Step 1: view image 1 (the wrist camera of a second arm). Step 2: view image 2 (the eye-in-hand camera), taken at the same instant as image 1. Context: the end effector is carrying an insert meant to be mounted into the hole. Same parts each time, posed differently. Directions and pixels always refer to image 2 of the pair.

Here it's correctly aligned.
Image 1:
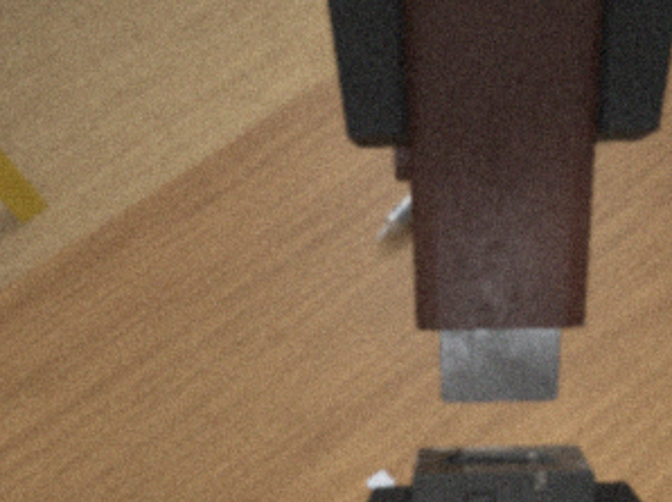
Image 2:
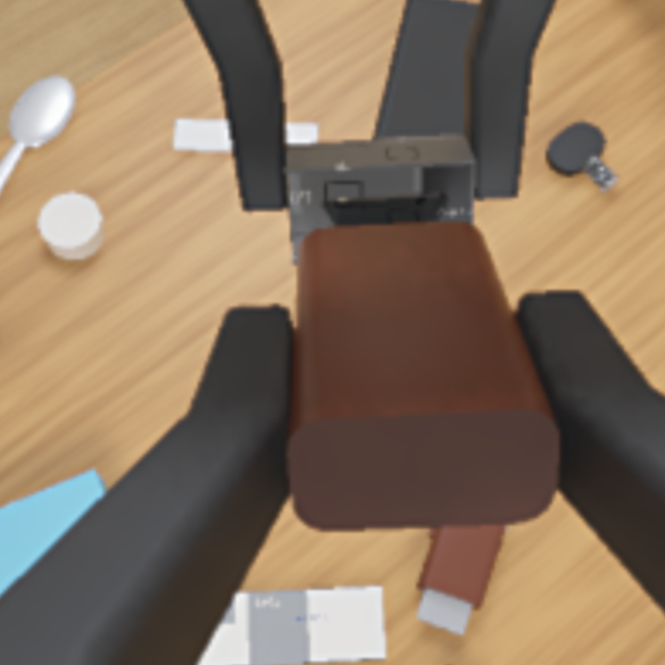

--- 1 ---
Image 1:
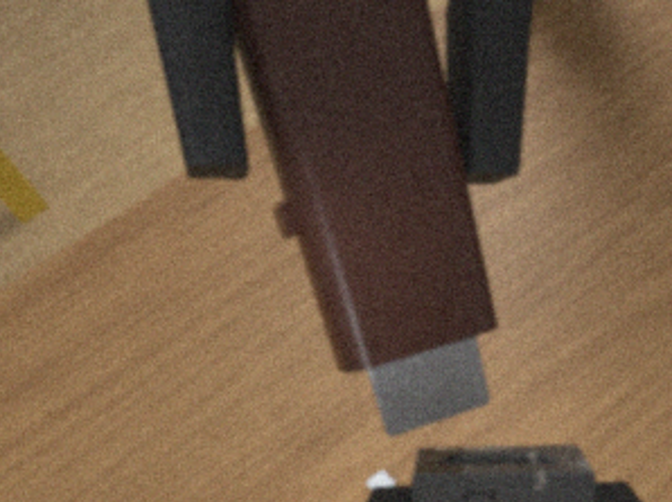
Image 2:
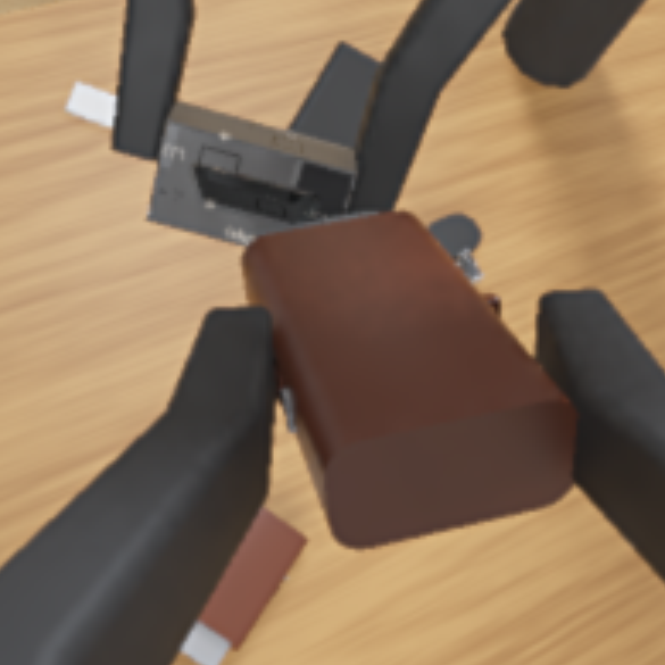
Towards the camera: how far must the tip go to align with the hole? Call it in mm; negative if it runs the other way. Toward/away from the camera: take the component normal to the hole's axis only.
3

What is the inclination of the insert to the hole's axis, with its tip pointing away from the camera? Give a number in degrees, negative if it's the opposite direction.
-3.4

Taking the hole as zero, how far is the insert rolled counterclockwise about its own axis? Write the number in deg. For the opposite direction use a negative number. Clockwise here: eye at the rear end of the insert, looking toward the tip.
21.9

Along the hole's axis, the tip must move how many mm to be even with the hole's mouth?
7 mm

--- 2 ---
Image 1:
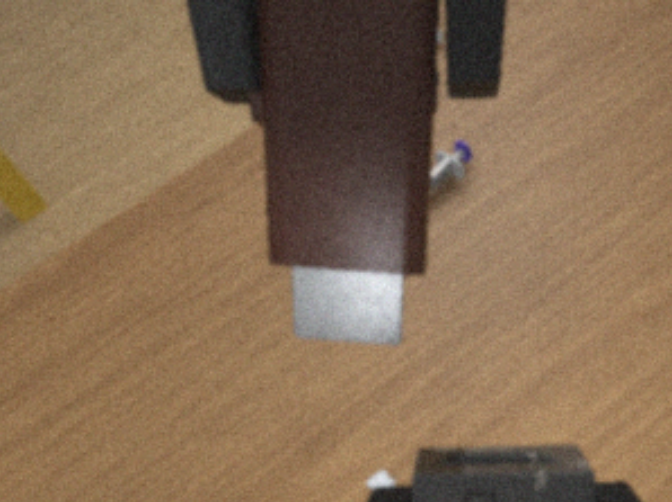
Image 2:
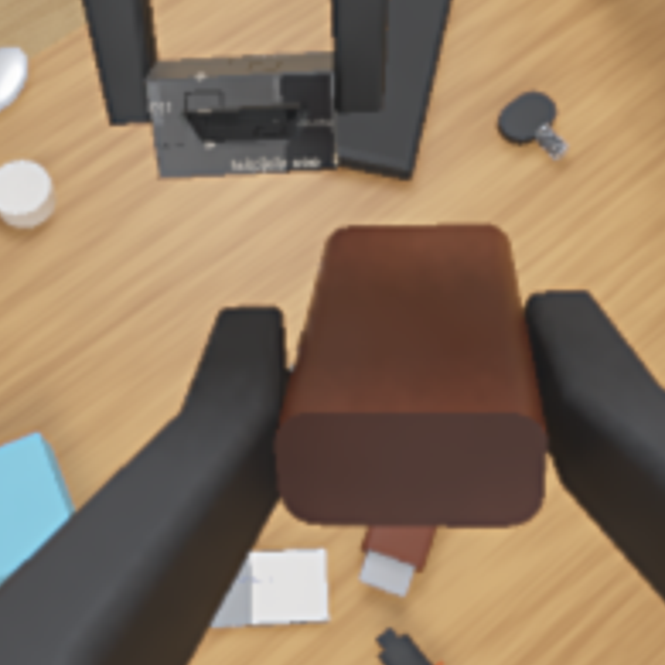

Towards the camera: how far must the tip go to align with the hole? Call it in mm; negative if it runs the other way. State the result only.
13

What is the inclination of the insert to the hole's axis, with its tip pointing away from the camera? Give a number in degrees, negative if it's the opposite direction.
0.3

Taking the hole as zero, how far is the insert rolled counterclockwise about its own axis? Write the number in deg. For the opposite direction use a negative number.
0.0

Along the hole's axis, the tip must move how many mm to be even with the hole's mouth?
19 mm

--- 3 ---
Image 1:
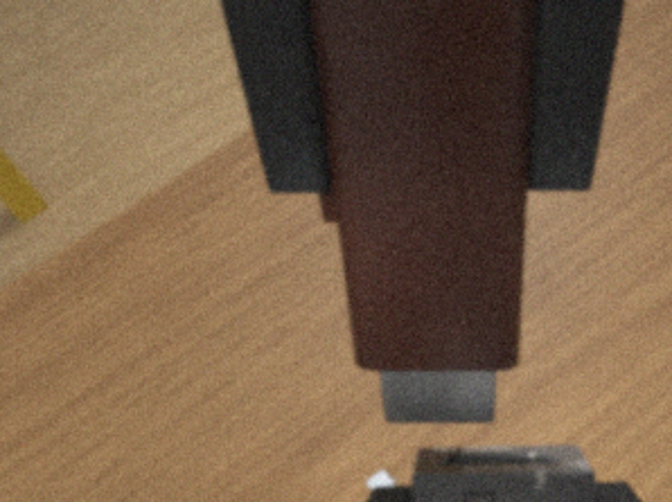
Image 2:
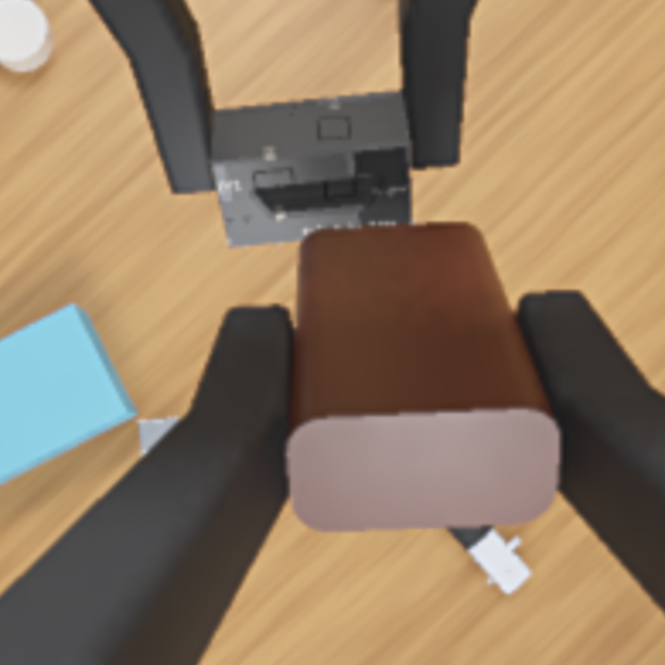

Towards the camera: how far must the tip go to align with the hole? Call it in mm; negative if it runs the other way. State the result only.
4

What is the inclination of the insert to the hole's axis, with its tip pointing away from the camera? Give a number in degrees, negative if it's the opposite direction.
16.8

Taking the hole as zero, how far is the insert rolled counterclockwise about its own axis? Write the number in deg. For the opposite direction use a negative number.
-2.9

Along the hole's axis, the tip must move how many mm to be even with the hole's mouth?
7 mm
